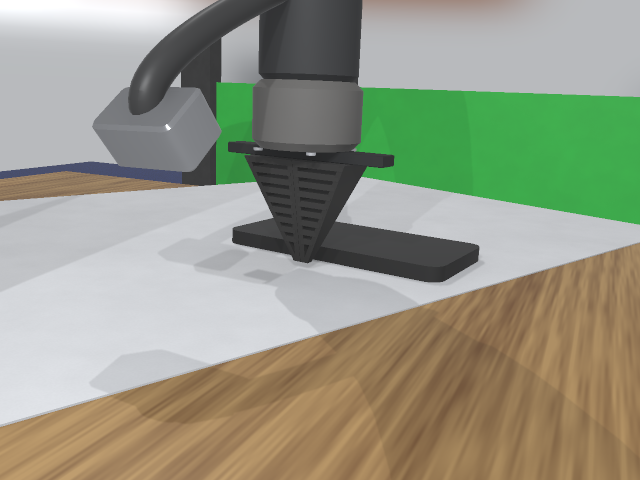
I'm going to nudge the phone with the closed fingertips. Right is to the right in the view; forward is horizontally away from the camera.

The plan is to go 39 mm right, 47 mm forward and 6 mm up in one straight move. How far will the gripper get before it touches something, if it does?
About 19 mm
